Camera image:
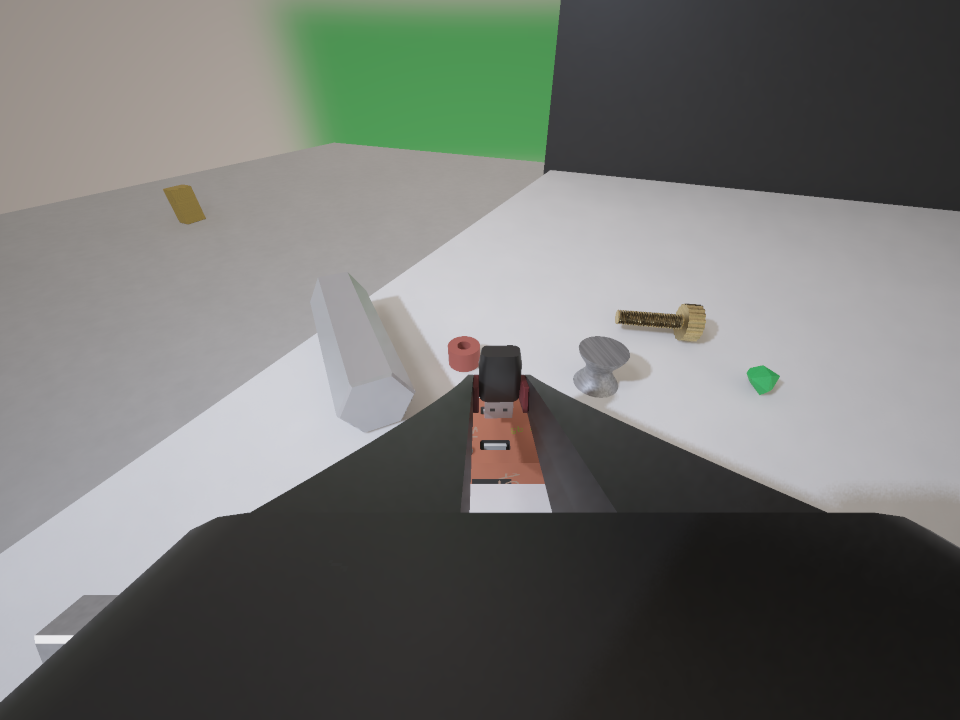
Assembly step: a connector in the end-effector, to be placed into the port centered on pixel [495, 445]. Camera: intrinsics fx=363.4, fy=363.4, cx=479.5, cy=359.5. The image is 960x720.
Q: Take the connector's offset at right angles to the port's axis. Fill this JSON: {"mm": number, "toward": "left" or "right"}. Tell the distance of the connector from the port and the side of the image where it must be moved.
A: {"mm": 1, "toward": "left"}
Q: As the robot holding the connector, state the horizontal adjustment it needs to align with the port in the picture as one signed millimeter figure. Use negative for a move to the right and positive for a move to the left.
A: +1 mm
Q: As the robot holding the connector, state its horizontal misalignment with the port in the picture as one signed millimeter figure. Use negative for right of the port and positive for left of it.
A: -1 mm
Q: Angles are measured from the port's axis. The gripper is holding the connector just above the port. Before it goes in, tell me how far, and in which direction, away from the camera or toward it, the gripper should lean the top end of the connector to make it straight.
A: 3 degrees, away from the camera
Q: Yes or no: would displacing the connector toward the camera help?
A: Yes
